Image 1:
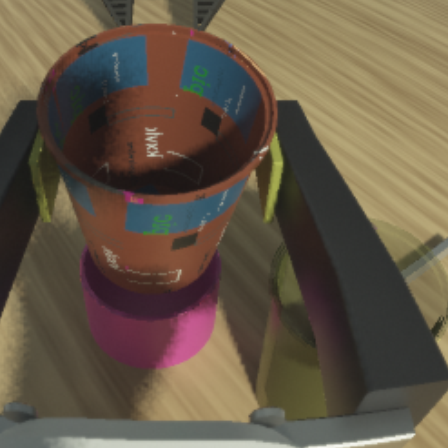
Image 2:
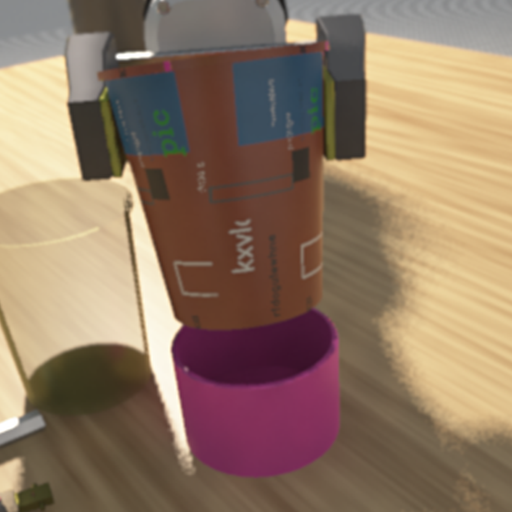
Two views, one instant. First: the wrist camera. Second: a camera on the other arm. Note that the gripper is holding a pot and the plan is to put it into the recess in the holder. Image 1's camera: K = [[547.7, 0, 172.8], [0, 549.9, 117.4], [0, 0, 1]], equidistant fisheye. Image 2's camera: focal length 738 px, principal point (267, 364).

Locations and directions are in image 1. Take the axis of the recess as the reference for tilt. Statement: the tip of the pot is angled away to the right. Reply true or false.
false
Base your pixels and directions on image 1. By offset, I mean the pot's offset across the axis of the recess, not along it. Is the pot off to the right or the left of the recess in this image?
The right
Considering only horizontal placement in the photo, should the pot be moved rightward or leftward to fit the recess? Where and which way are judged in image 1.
It should be moved leftward.
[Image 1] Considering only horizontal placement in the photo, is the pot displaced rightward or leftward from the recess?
It's displaced rightward.
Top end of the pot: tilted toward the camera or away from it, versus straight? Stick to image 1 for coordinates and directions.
Toward
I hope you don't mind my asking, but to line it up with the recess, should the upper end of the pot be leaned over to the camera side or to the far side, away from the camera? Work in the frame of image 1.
Far side
